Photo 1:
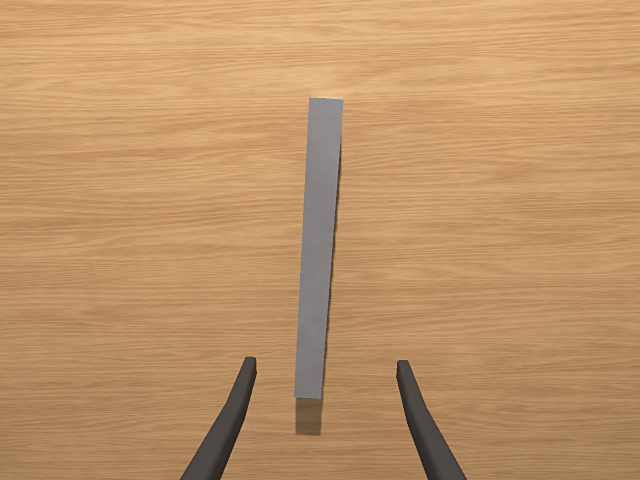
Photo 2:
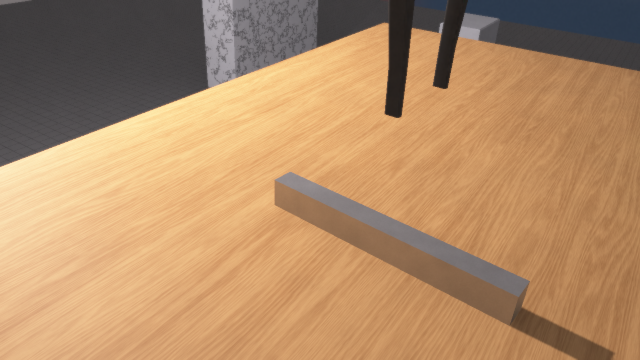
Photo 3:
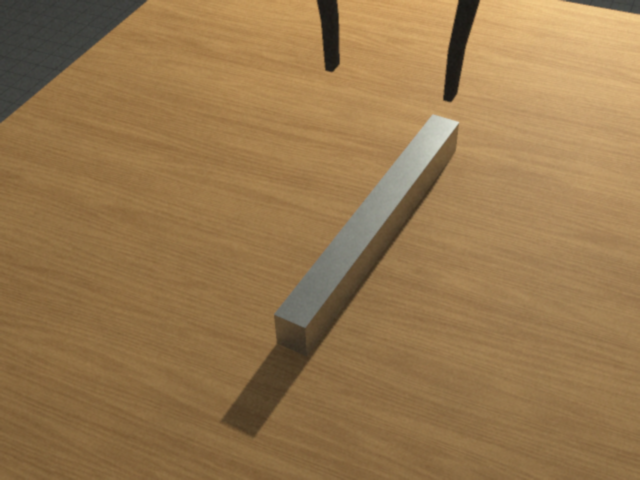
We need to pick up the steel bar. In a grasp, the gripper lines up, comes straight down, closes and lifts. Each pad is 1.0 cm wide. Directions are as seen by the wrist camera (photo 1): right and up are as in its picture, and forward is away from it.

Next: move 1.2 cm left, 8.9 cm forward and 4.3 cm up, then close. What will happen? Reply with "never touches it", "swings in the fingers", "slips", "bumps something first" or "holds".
never touches it

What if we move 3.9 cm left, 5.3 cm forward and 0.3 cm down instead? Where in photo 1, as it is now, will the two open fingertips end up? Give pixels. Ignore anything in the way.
(203, 344) and (313, 347)

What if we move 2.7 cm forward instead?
(264, 351) and (387, 353)

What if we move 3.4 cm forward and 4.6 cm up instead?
(266, 262) and (385, 264)

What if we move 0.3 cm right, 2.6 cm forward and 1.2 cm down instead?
(269, 373) and (392, 376)

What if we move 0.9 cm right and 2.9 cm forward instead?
(281, 350) and (403, 352)

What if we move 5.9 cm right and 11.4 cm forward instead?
(361, 319) and (450, 321)

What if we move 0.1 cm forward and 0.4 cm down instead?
(256, 375) and (396, 378)

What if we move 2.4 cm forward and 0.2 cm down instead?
(263, 356) and (388, 358)
